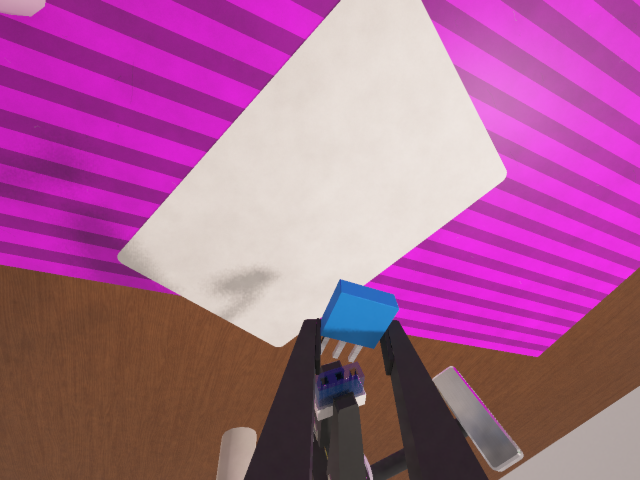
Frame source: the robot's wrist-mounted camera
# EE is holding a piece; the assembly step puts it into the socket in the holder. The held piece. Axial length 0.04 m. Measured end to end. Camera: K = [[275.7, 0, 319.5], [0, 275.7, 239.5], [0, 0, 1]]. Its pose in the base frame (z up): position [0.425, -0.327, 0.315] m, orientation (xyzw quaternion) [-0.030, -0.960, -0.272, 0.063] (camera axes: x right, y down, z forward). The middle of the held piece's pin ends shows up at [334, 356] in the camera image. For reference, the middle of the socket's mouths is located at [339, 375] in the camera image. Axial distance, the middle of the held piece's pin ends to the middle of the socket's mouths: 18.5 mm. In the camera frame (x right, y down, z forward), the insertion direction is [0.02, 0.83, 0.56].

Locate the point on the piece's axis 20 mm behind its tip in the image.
[350, 327]
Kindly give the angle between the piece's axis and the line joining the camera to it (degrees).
43
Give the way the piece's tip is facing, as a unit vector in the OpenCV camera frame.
[-0.32, 0.83, 0.46]
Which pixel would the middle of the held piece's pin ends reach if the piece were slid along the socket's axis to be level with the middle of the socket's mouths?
[334, 377]
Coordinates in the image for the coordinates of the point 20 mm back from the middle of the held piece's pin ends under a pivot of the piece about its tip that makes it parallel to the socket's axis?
[335, 328]
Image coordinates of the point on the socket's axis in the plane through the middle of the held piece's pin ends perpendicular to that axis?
[340, 354]
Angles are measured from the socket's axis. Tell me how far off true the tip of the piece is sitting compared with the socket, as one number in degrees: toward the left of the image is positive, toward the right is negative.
19°
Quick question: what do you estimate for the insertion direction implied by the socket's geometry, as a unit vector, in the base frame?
[0.00, 1.00, -0.05]
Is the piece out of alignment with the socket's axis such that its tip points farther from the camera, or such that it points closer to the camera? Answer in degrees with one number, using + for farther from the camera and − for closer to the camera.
-7
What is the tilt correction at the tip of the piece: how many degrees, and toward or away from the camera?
7° away from the camera
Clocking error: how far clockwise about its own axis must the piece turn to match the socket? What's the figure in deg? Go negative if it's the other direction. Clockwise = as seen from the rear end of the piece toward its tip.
-19
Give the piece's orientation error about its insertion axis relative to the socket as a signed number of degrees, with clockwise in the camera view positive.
19°
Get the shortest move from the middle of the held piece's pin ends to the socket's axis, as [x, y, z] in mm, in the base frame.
[-2.6, 0.0, -0.4]
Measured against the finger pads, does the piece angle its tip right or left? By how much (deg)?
20 degrees left
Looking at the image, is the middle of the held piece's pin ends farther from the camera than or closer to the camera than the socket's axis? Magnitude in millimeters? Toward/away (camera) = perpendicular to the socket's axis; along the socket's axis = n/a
1 mm closer
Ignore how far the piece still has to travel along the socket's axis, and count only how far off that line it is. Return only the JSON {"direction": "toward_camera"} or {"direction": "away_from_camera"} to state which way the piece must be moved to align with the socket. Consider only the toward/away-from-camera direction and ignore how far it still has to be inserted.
{"direction": "away_from_camera"}
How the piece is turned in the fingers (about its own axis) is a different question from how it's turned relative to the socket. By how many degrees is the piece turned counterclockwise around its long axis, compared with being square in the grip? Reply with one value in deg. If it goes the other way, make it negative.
1
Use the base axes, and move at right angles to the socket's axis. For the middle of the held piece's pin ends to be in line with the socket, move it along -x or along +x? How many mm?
3 mm -x
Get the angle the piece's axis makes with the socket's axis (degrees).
21
